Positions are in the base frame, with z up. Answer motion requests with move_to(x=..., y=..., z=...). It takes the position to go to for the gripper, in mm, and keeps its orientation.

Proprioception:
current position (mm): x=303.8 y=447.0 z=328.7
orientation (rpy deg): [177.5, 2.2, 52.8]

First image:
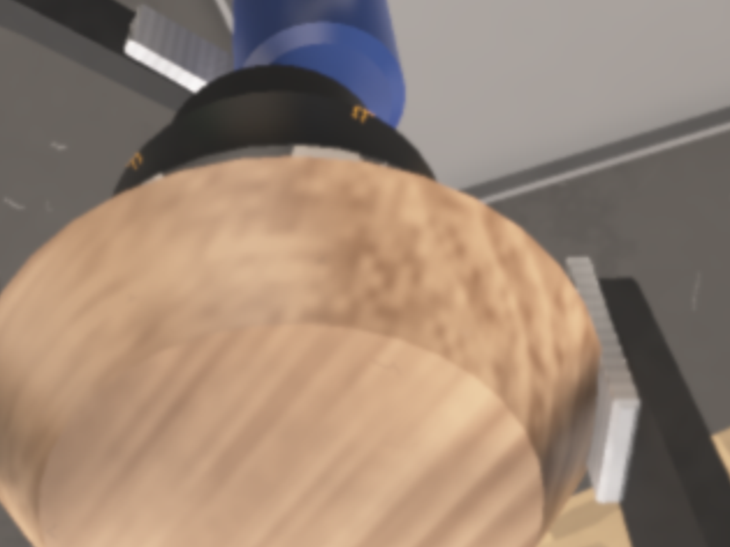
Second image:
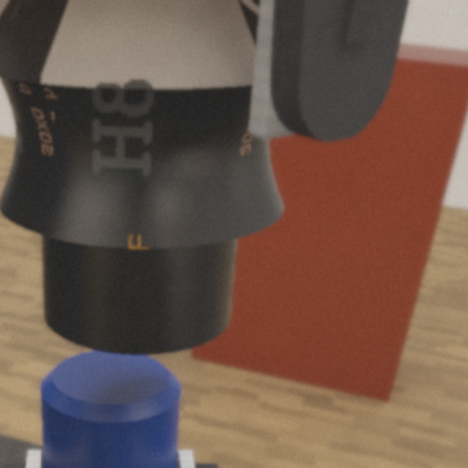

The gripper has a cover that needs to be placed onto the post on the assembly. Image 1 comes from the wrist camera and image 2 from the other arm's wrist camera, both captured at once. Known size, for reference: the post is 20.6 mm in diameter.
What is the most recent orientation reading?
[177.5, 2.2, 52.8]
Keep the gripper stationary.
move_to(x=303.8, y=447.0, z=328.7)
